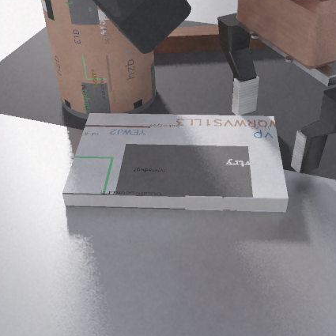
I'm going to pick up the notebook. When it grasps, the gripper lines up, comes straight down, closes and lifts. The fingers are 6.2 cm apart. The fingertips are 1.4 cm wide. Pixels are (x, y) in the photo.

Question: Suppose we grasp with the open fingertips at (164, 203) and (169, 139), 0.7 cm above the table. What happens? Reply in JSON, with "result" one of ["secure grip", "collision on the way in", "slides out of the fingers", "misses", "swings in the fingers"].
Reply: {"result": "collision on the way in"}
